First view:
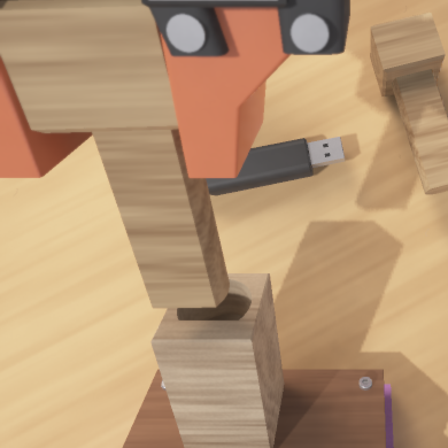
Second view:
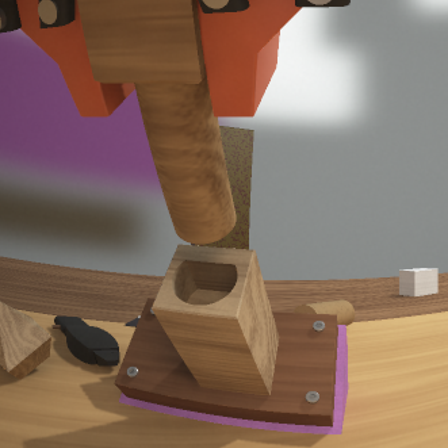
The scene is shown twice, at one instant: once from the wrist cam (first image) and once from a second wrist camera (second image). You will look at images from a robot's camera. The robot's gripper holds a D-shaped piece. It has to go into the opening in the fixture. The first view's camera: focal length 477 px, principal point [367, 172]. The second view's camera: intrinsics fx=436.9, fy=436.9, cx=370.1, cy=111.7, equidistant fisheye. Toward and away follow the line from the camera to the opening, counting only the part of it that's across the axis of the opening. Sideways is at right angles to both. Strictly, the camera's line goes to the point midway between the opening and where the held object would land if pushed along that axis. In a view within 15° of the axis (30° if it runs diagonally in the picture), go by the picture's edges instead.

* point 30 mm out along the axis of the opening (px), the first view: [191, 194]
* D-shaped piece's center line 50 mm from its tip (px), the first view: [123, 51]
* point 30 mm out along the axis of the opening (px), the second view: [169, 181]
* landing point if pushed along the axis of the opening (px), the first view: [200, 331]
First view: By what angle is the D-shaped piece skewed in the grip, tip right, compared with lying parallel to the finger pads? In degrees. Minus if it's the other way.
2
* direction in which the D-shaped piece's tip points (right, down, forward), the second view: [-0.03, 0.87, 0.49]
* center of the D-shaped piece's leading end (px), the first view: [191, 292]
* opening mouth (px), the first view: [215, 303]
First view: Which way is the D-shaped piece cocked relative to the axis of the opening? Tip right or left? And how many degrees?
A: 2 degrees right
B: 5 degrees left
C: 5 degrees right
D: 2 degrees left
A
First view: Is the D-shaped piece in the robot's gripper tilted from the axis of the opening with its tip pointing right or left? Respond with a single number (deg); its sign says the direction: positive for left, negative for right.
-2
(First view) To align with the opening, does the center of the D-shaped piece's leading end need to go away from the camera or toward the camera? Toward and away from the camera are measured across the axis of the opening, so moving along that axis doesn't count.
away
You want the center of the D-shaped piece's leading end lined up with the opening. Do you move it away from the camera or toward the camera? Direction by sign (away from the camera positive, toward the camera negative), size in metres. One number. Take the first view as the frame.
0.0072
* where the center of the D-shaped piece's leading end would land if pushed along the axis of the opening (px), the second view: [215, 253]
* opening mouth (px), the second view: [204, 277]
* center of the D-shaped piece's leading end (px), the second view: [205, 221]
